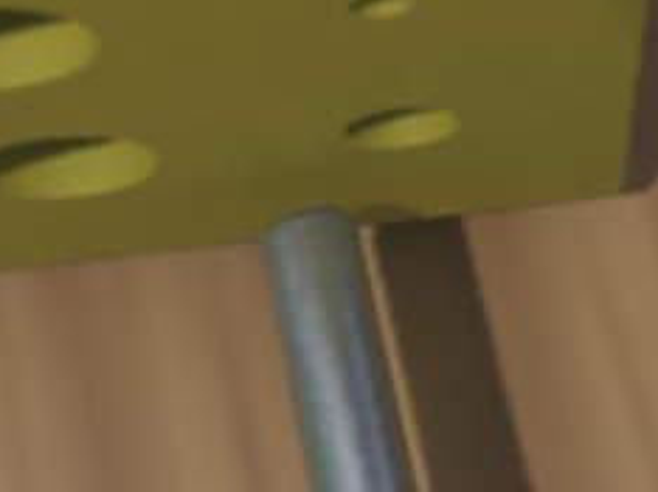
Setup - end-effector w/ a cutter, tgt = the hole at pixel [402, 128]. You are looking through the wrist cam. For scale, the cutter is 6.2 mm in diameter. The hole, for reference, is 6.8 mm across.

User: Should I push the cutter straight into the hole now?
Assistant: No. Tilt the cutter's tail end 8.3° left, pivoting on its leading end. Move the cutter 6.4 mm right and 7.2 mm closer to the camera. Then slide it straight in.
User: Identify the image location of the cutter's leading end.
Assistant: x=305, y=221
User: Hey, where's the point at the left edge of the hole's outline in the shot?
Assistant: x=346, y=133
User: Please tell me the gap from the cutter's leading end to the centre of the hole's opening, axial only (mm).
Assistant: 3.0 mm
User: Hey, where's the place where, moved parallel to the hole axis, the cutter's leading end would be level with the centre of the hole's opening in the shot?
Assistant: x=302, y=174
